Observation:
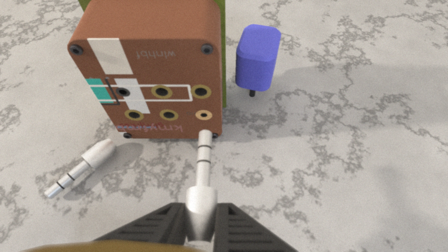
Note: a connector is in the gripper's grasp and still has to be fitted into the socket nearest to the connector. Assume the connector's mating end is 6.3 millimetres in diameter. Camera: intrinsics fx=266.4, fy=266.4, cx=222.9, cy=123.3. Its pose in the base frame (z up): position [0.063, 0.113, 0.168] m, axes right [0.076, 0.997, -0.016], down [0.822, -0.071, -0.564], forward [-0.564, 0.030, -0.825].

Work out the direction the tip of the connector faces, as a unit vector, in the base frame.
[-1.00, 0.09, 0.00]
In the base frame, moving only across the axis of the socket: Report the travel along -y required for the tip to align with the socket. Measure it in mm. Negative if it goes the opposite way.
4.1
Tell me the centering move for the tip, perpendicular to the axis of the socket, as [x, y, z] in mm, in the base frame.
[-0.4, -4.1, -2.5]
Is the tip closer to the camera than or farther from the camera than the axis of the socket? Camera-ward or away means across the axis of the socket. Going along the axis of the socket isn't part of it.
Closer
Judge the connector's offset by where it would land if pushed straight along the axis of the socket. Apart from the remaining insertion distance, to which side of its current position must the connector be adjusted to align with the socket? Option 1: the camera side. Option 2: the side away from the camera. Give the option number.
2
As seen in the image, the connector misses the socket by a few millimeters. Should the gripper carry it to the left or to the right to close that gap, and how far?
To the left, 3.8 mm
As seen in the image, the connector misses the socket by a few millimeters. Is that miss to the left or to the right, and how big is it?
To the right, 3.8 mm
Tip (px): (205, 131)
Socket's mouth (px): (200, 91)
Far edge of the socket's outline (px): (200, 96)
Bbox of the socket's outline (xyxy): [194, 87, 207, 96]
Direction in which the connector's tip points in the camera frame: [0.01, -0.83, 0.56]
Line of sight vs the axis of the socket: 49.1°
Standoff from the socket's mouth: 28.0 mm
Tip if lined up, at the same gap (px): (197, 134)
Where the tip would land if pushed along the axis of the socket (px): (208, 88)
